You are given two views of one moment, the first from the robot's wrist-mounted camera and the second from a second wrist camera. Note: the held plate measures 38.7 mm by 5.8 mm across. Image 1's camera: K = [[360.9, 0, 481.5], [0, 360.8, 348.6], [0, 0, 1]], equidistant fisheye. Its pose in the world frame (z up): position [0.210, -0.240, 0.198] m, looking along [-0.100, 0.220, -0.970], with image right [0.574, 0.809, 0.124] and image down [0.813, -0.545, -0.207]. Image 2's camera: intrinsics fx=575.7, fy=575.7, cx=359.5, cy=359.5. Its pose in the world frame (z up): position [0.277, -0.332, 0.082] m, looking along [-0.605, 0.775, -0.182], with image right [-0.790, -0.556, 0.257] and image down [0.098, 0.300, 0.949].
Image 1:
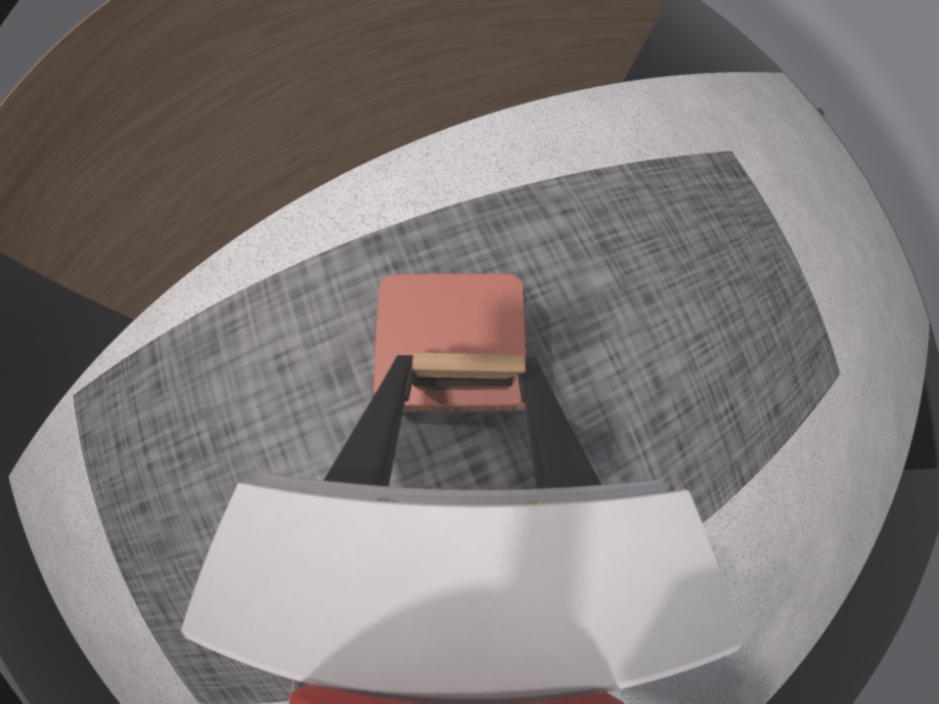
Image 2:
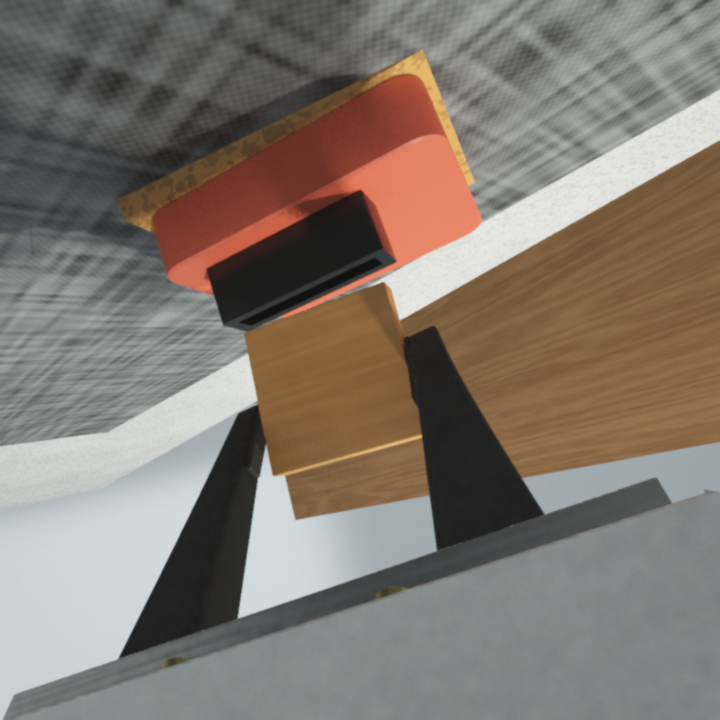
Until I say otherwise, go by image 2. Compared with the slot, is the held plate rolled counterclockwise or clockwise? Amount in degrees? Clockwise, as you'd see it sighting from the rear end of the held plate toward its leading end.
1 degree clockwise
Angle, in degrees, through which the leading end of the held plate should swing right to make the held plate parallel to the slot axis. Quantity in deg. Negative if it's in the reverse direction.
-5
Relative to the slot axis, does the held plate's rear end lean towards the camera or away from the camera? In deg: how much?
2 degrees towards
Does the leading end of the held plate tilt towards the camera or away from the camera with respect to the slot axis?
Away
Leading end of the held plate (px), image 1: (462,371)
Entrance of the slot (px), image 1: (462,372)
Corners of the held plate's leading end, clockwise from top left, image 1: (418,363), (505,365), (505,378), (418,376)
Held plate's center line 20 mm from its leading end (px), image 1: (465,367)
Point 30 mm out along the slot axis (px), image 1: (462,361)
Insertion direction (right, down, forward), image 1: [-0.05, 0.21, 0.98]
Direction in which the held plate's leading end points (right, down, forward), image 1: [-0.12, 0.14, 0.98]
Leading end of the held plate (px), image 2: (315,310)
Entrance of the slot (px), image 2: (309,293)
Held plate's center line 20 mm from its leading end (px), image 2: (333,386)
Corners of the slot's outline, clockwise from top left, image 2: (238,322), (375,257), (383,264), (251,325)
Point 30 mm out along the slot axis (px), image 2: (347,405)
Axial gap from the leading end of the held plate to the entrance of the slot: 4.7 mm
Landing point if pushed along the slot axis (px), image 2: (310,293)
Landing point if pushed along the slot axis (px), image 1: (462,372)
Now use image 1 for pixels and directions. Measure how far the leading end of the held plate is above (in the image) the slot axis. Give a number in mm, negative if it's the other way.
0.0
